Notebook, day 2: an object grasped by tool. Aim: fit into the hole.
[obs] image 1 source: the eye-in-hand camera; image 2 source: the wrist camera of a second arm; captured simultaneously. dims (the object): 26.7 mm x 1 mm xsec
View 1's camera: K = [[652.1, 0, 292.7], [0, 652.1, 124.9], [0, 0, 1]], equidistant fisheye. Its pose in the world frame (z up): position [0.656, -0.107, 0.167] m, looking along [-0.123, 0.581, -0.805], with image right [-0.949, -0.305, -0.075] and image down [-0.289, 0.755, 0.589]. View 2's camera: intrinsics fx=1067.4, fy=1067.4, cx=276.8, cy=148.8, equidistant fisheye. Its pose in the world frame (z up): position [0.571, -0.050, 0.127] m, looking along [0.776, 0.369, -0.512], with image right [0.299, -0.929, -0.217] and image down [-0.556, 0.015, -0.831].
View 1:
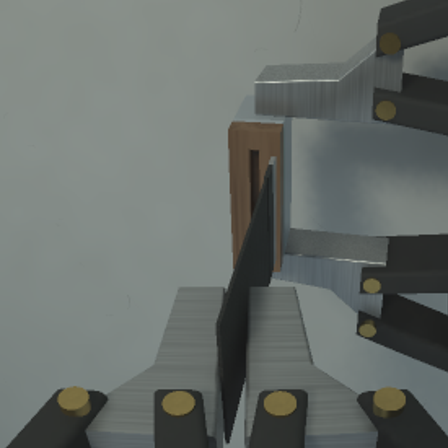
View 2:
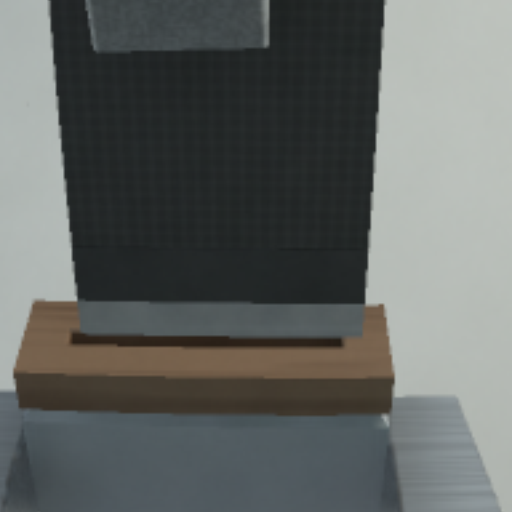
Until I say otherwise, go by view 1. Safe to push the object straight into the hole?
No. Move the object 4 mm left and 3 mm to the far side. Then guide it straight in.
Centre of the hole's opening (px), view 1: (255, 205)
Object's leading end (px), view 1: (273, 209)
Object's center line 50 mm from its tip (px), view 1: (229, 364)
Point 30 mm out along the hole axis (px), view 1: (229, 281)
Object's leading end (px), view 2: (221, 333)
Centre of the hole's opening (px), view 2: (204, 339)
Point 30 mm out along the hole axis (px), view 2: (197, 68)
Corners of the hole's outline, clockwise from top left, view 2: (70, 329), (341, 333), (342, 346), (67, 342)
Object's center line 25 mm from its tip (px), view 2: (216, 95)
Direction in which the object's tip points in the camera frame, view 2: [-0.01, 0.87, 0.49]
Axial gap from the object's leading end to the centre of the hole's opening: 5 mm
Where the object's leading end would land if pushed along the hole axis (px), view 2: (222, 371)
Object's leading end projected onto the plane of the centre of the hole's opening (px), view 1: (276, 199)
